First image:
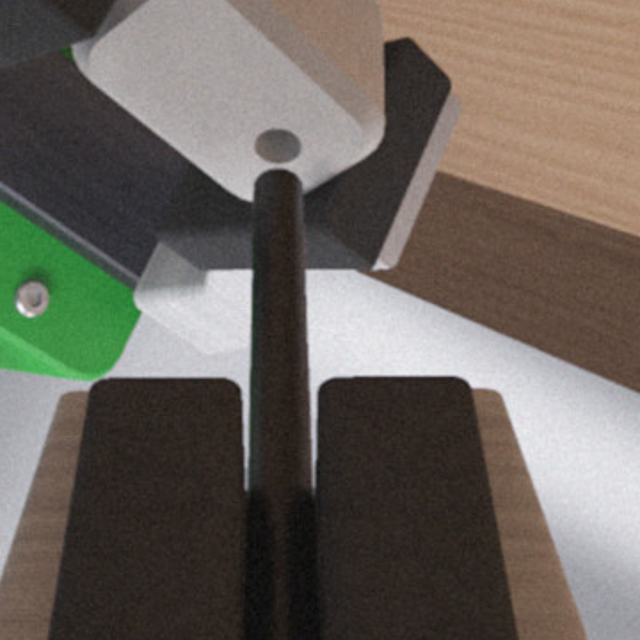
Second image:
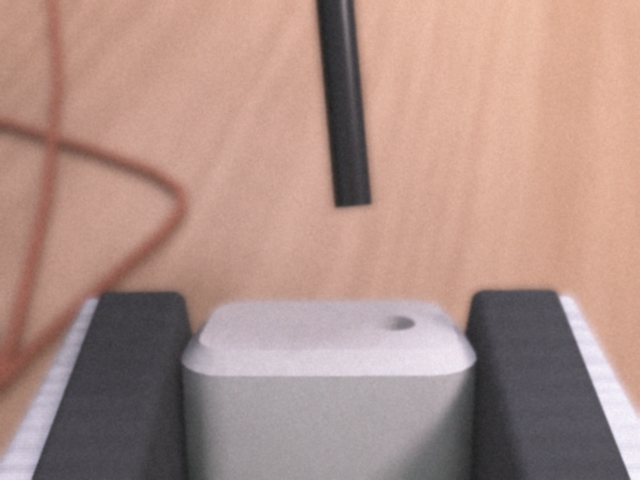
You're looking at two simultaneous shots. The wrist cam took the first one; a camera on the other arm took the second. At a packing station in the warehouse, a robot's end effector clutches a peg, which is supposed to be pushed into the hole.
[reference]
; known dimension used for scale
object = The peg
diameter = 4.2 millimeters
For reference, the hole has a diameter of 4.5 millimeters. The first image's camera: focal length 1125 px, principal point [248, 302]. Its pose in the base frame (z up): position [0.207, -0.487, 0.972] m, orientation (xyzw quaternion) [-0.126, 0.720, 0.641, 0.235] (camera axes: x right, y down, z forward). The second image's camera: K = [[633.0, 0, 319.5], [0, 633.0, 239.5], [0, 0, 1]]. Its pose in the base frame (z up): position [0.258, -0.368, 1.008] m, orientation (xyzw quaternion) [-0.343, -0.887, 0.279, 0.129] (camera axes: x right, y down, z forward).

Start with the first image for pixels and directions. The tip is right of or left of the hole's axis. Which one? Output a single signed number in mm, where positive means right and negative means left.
0.3

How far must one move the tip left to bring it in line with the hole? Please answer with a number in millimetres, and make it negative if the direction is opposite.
0.3

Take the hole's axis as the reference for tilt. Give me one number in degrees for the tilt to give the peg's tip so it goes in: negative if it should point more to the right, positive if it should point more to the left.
-2.5°

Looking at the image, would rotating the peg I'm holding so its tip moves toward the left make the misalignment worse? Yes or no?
Yes

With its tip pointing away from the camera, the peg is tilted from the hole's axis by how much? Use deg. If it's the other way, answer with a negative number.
9.5

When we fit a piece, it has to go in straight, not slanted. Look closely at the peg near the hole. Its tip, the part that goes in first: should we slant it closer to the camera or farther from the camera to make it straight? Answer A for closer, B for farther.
A

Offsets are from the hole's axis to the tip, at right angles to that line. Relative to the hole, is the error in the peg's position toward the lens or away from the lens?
Toward the lens

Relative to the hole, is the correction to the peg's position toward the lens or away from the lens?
Away from the lens

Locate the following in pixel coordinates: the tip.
[277, 188]

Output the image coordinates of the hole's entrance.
[277, 146]

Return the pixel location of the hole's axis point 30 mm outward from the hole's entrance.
[259, 411]

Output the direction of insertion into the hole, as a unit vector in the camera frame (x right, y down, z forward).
[0.06, -0.77, 0.63]

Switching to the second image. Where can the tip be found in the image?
[353, 207]

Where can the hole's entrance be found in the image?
[393, 322]

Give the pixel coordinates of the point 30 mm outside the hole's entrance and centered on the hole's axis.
[398, 16]

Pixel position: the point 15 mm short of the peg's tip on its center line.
[340, 63]

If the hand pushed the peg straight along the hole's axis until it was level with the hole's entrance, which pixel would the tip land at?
[353, 309]

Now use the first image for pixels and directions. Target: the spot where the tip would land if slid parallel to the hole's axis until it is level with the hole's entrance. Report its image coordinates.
[283, 99]

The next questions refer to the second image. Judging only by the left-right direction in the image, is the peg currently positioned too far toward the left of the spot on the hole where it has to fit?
Yes

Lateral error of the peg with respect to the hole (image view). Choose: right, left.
Left
